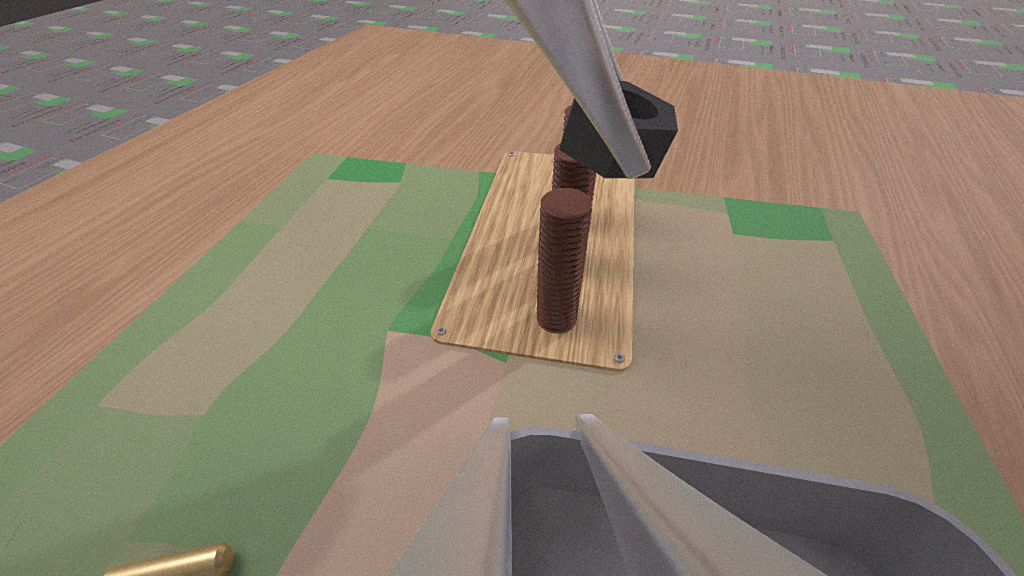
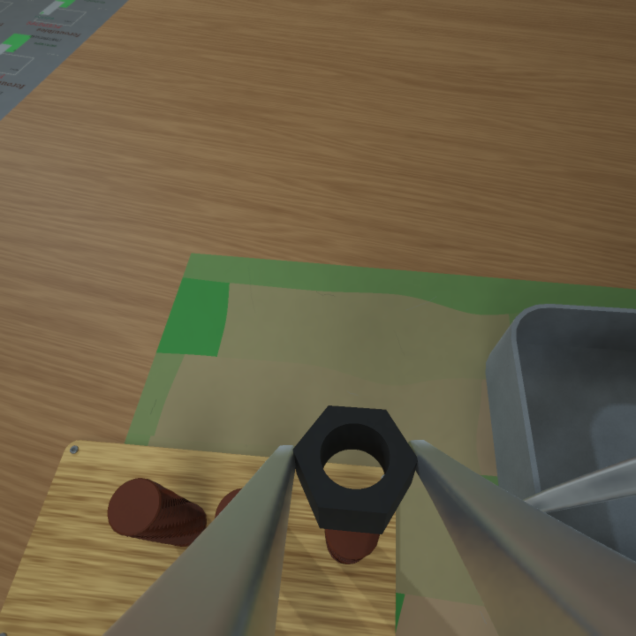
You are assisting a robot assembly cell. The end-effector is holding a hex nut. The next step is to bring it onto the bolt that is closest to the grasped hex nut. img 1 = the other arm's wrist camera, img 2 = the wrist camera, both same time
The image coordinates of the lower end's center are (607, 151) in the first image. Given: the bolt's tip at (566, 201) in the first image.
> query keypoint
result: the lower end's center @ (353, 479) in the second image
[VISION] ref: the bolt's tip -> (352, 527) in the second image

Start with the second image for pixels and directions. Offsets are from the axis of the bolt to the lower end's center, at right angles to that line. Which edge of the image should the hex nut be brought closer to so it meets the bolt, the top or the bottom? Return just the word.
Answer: bottom

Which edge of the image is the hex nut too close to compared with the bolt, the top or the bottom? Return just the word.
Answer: top

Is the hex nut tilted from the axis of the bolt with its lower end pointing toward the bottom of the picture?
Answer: yes

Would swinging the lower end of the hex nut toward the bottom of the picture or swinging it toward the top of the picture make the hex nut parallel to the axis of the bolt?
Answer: up

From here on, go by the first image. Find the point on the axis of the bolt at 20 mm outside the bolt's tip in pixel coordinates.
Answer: (570, 152)

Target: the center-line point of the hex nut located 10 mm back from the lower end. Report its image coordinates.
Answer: (618, 123)

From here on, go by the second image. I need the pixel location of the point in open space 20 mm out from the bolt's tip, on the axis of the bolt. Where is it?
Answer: (355, 521)

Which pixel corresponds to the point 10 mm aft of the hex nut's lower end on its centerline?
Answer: (354, 465)

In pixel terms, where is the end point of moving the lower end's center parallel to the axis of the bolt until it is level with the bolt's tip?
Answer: (350, 490)

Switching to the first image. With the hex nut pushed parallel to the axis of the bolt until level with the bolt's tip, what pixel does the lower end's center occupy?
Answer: (599, 202)
